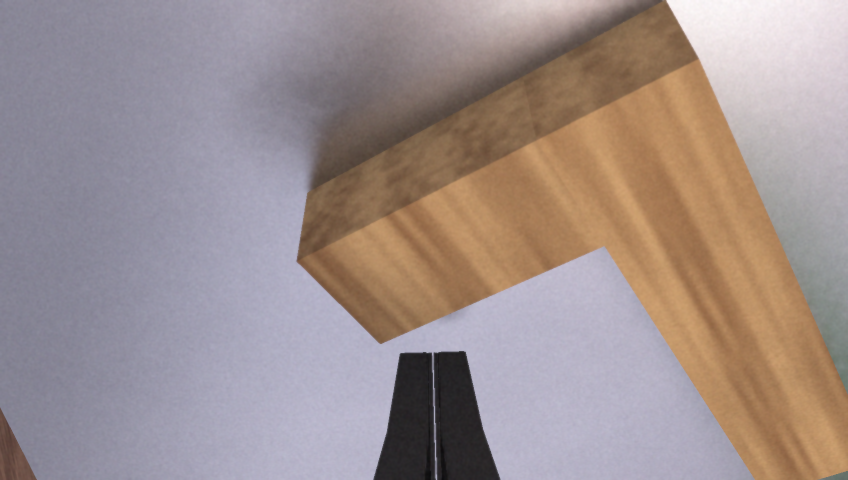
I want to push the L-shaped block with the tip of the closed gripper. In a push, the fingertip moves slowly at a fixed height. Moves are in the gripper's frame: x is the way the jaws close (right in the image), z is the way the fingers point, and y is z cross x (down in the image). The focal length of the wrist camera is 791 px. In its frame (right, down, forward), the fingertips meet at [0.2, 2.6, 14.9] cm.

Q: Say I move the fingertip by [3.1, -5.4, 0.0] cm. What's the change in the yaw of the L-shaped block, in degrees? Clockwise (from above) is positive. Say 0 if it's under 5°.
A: 33
